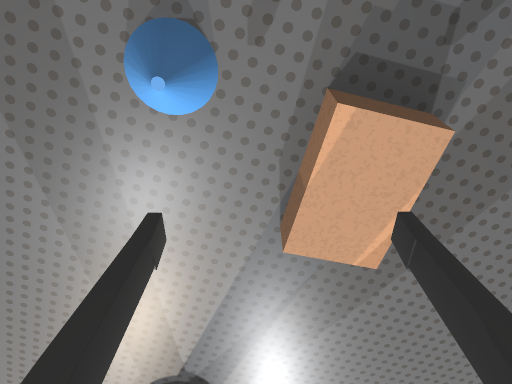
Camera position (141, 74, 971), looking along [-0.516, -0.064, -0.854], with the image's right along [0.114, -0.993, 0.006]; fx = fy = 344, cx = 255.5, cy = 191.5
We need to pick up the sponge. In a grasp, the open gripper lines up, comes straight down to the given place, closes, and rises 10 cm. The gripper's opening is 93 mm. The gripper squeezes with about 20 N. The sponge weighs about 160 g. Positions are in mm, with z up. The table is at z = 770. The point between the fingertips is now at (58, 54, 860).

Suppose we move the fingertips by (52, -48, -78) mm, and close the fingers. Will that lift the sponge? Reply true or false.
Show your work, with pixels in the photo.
Open fingertips: (286, 67) and (461, 66)
Their height above the table: 12 mm
Way in: clear.
Between the pads: nothing. They close 7 mm to the side of it.
Answer: false
